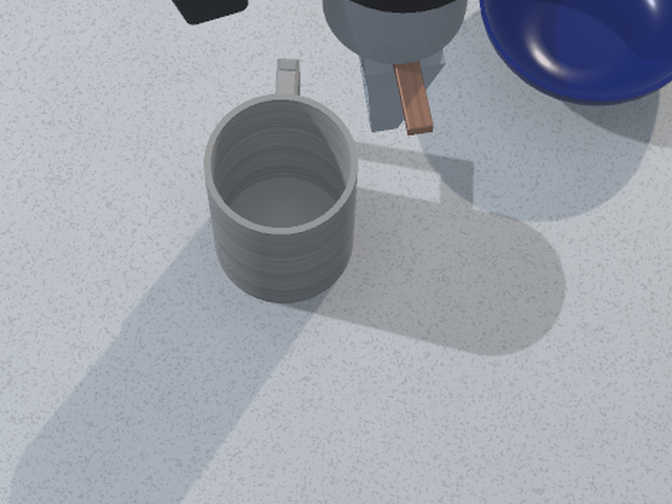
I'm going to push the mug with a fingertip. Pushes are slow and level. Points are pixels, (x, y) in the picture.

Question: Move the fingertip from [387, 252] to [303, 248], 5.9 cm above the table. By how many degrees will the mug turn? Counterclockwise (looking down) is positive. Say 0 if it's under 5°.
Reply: -28
